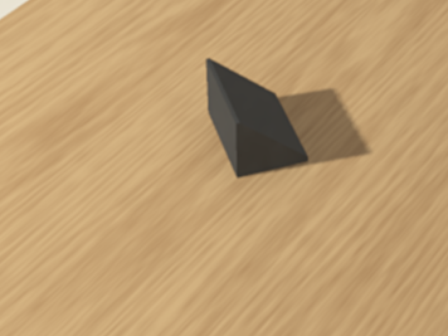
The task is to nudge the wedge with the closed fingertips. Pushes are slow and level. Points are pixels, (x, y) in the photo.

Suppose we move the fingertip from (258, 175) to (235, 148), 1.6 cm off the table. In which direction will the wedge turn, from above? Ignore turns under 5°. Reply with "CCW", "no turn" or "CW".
CW
